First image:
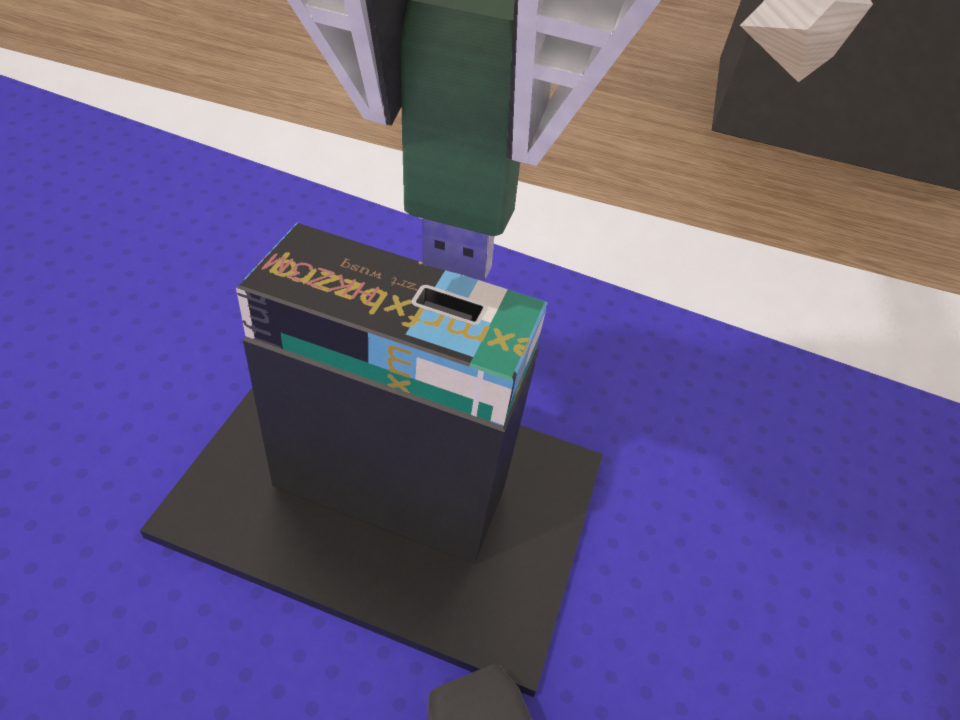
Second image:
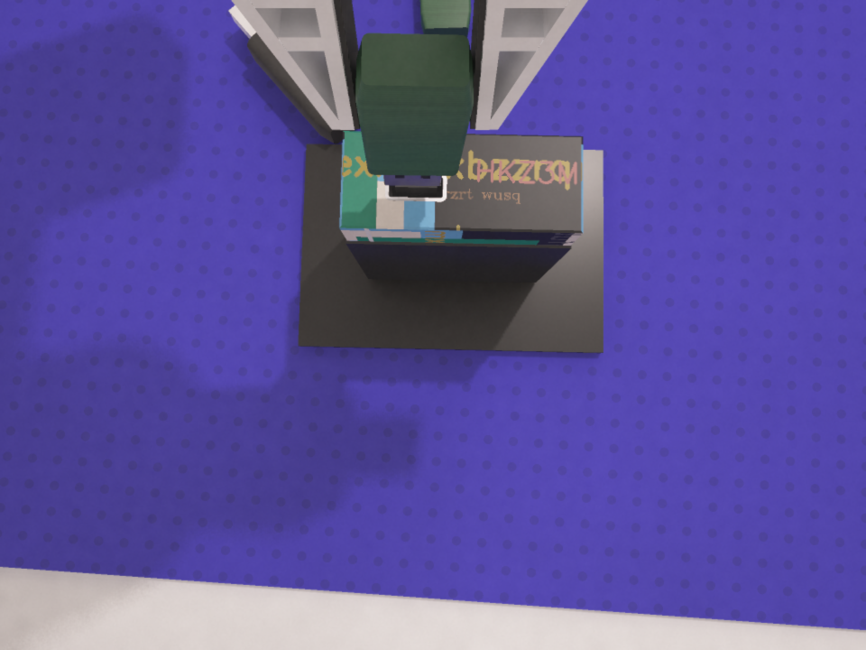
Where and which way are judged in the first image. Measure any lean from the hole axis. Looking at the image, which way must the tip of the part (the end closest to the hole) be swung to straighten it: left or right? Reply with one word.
left
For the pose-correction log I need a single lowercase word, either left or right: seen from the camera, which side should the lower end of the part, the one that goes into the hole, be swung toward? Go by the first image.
left
